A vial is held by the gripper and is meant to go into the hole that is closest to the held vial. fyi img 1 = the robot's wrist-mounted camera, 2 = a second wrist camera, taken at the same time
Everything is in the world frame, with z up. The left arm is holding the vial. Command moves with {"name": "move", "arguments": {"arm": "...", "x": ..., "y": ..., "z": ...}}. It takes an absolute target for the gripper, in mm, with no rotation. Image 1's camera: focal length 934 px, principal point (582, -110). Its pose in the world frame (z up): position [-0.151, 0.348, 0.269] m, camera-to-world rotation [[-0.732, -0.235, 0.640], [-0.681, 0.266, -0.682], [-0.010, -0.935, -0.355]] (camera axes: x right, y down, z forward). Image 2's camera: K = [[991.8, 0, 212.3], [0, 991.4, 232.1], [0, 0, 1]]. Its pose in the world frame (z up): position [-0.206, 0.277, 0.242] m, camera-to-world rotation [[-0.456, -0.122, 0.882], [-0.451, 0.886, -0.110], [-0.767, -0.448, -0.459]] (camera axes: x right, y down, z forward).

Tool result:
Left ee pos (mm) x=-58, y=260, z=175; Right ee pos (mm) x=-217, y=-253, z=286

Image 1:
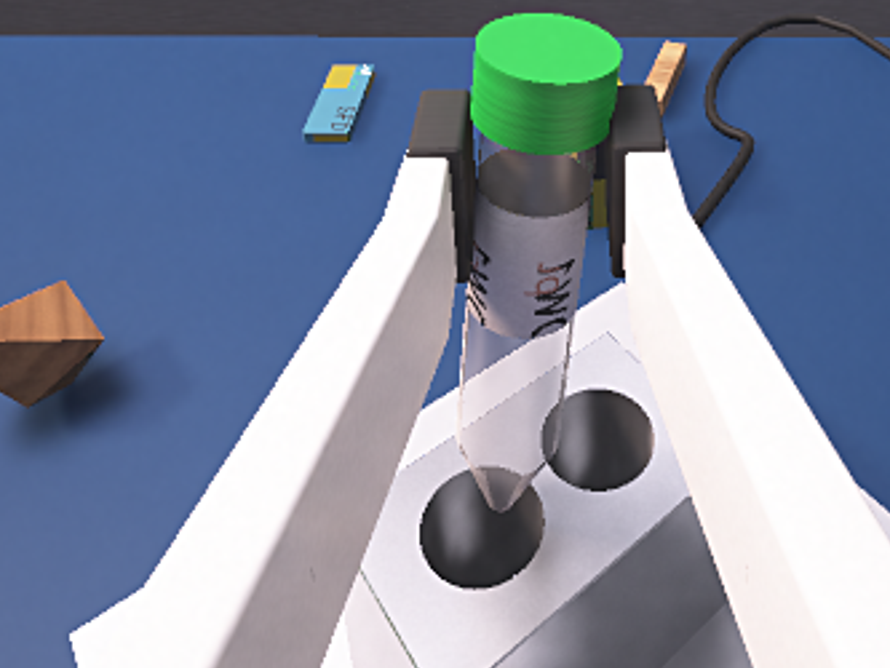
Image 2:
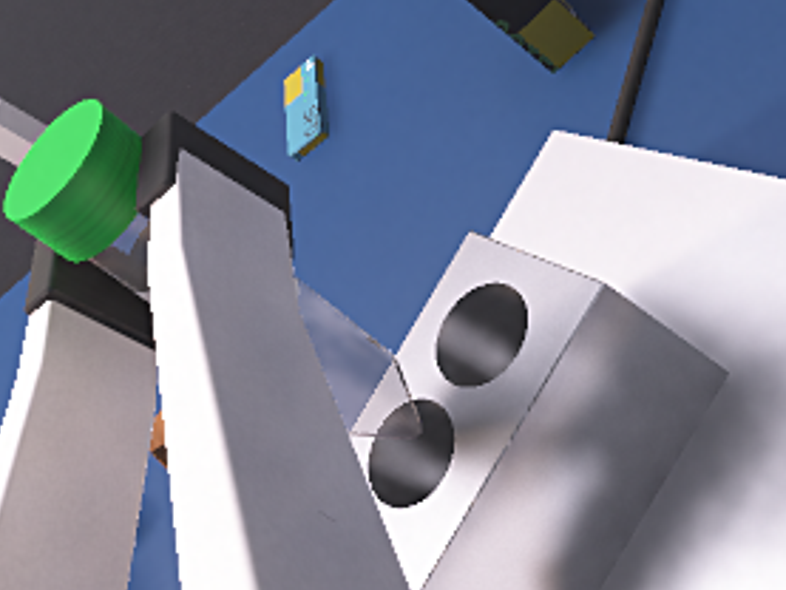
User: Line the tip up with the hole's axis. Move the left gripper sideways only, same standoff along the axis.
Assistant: {"name": "move", "arguments": {"arm": "left", "x": -58, "y": 264, "z": 175}}
